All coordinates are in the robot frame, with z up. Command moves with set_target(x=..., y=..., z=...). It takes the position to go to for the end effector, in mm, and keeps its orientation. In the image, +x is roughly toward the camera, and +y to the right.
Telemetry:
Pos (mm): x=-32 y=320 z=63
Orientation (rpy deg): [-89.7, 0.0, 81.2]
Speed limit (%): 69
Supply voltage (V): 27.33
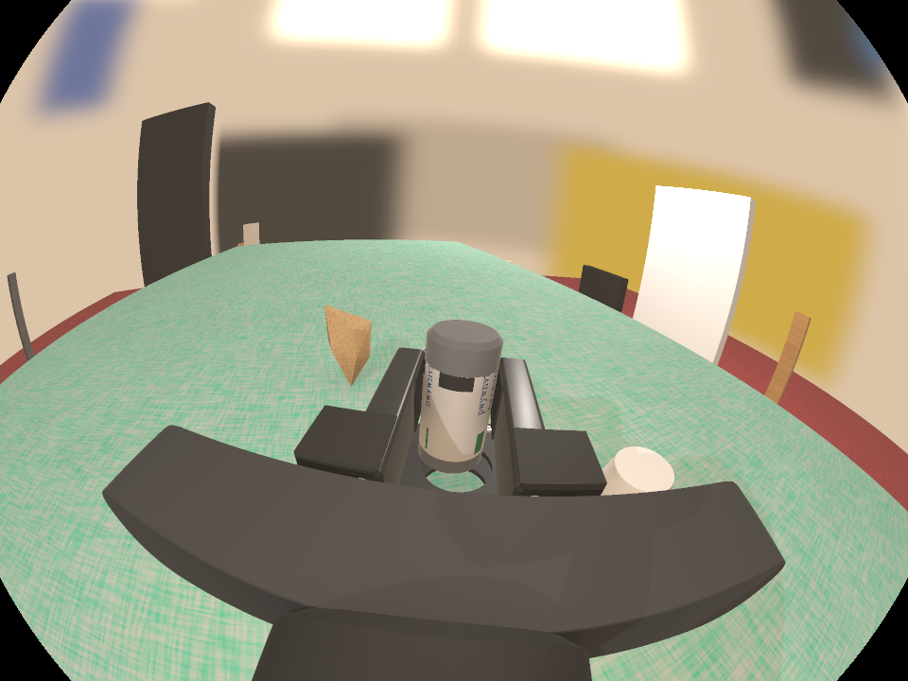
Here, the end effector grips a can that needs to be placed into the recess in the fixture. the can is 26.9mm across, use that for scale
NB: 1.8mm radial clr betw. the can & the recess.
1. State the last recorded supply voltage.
27.33 V
